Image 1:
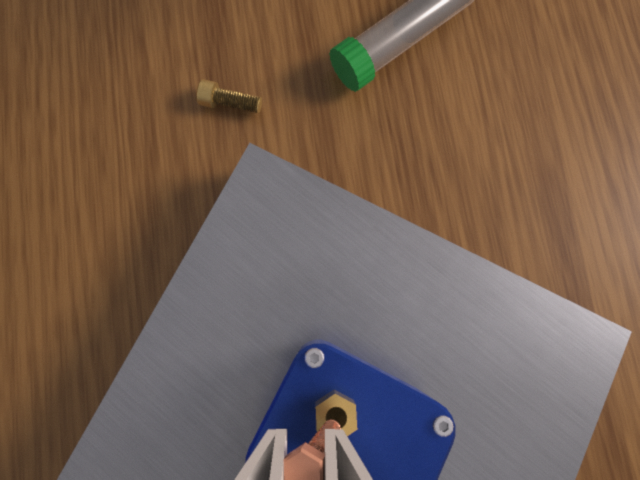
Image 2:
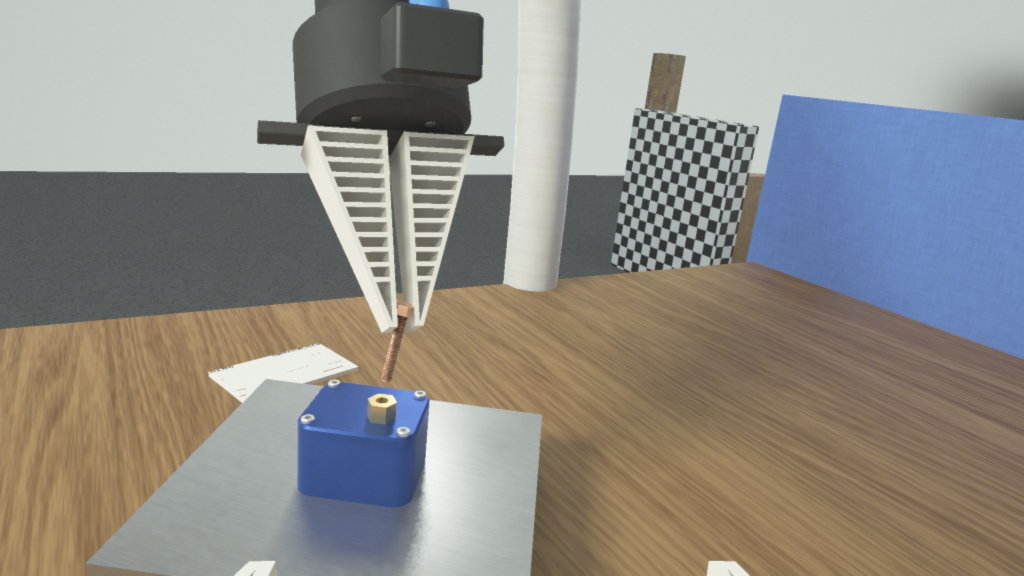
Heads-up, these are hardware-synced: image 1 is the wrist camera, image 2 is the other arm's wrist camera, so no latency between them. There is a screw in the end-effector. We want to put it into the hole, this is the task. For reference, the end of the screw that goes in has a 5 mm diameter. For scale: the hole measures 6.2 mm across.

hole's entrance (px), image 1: (336, 418)
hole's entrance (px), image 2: (382, 400)
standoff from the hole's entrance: 9.6 mm

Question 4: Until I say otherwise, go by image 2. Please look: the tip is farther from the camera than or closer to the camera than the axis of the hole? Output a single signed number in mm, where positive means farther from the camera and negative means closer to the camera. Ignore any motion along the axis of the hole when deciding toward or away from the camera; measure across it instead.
1.4

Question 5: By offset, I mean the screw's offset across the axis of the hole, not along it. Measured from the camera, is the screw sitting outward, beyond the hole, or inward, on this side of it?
Outward
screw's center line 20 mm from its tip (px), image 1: (318, 449)
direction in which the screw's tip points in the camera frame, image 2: [-0.26, 0.94, 0.23]
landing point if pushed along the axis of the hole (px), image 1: (330, 421)
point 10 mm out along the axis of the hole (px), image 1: (338, 425)
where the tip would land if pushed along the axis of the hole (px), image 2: (385, 399)
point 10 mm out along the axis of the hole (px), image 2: (383, 380)
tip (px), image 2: (386, 380)
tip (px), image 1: (331, 429)
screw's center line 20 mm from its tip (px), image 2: (396, 339)

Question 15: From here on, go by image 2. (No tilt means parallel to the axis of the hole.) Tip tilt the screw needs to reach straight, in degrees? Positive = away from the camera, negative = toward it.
+3°

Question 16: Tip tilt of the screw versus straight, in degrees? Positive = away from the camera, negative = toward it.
-3°

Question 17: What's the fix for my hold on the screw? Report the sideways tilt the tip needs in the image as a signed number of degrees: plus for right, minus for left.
10°

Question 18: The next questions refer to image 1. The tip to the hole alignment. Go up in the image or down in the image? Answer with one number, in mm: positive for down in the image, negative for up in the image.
-1.0

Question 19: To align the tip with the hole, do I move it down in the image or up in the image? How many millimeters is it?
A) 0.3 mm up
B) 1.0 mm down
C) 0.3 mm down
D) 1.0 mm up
D
